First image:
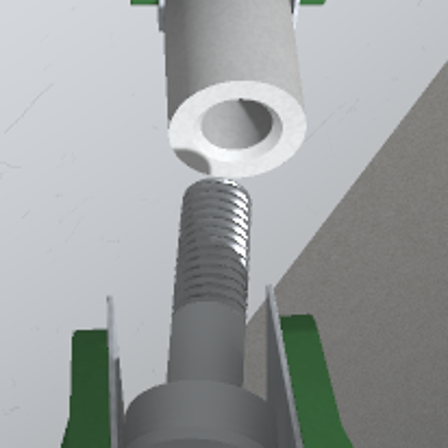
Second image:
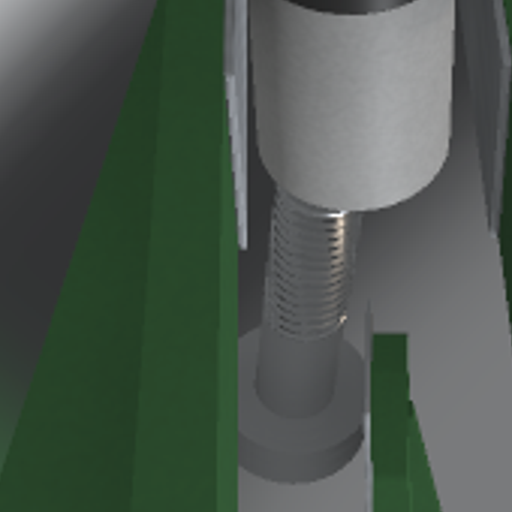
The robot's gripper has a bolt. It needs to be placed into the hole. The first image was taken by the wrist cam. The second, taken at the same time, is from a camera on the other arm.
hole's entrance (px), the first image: (237, 131)
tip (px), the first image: (216, 200)
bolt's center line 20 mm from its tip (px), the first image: (209, 314)
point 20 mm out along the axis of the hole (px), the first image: (247, 242)
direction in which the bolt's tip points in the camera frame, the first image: [0.07, -0.82, 0.57]
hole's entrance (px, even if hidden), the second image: (353, 135)
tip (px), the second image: (321, 179)
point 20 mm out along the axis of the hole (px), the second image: (354, 258)
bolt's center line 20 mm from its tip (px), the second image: (306, 297)
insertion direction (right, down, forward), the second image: [-0.01, -0.76, -0.65]
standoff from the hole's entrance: 10.1 mm
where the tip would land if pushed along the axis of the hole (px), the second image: (320, 115)
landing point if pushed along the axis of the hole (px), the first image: (212, 146)

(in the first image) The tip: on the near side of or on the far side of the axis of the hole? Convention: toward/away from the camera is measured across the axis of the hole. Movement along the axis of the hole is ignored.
far side

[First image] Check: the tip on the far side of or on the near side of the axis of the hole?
far side

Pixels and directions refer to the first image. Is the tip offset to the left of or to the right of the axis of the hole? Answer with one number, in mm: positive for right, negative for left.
-3.7

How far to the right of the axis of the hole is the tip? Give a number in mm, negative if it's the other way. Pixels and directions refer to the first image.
-3.7

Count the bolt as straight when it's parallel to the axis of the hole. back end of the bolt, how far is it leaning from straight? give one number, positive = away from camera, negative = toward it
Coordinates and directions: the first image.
-2°

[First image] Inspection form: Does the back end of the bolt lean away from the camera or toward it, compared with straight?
The back end leans 2° toward the camera.

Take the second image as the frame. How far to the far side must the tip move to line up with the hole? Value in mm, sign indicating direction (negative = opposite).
-2.9

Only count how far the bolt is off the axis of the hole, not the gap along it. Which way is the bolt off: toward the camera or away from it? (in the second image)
Away from the camera, 2.9 mm.
